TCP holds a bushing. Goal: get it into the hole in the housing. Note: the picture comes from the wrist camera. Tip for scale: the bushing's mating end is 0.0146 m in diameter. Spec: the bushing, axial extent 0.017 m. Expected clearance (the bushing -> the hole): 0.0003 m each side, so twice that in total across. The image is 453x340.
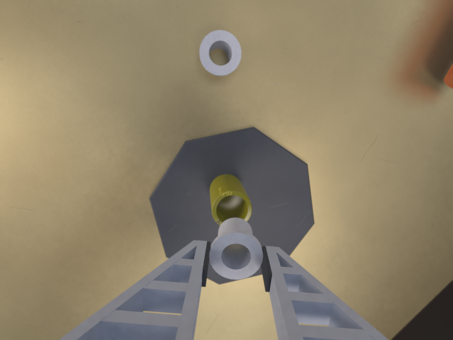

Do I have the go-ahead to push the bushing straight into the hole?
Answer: Not yet. Tilt the bushing's back end 7° to the right, pivoting on its leading end. Shift the bushing 1.5 mm to the right and 4.9 mm toward the viewer. Then guide it straight in.
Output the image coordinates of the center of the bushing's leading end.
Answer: (235, 233)
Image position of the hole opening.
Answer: (232, 210)
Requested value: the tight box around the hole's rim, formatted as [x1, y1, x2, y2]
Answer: [216, 195, 247, 225]
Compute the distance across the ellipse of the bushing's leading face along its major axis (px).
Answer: 34
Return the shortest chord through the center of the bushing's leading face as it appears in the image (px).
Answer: 30
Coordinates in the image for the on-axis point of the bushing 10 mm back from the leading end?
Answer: (235, 246)
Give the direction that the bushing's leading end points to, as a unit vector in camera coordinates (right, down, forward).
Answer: [0.01, -0.27, 0.96]
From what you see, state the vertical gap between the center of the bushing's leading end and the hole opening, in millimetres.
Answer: 12.6
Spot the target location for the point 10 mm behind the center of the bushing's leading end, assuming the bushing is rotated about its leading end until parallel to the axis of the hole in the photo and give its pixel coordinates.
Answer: (238, 245)
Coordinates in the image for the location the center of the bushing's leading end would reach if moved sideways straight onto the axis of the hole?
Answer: (235, 222)
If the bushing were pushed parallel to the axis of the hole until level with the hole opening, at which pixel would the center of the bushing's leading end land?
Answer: (231, 220)
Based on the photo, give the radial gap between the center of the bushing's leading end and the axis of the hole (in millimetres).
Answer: 5.1
